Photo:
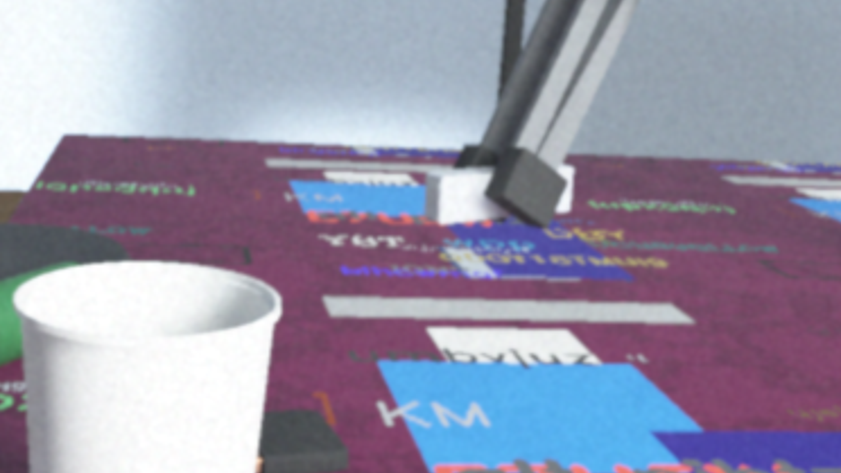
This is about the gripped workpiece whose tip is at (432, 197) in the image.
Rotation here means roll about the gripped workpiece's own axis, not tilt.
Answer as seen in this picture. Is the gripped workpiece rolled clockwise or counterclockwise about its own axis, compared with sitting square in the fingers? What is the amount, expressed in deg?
clockwise, 7°
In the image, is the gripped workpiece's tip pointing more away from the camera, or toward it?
toward
